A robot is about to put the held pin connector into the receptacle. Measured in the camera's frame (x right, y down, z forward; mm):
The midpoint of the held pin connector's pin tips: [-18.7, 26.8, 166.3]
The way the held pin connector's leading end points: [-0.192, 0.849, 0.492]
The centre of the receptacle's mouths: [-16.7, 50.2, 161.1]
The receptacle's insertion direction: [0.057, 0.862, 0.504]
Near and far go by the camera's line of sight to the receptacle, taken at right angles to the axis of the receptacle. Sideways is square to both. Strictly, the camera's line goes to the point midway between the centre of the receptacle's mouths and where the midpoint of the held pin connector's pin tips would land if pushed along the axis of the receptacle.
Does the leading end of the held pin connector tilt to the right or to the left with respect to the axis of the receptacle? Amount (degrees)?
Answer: 14 degrees left
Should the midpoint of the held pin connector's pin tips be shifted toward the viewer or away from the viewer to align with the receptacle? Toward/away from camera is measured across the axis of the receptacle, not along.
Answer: Toward
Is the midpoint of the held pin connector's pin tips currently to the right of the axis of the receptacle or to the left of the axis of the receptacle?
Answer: Right
